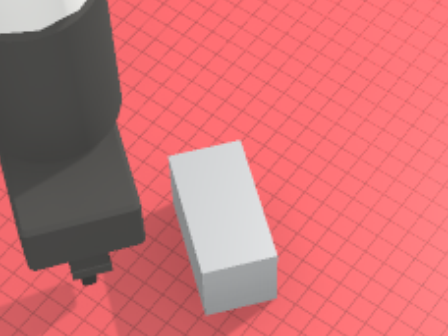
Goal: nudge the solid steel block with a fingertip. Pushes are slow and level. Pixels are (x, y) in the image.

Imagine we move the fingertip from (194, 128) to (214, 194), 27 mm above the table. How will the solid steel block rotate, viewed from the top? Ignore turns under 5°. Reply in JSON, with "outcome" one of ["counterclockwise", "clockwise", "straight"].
{"outcome": "straight"}
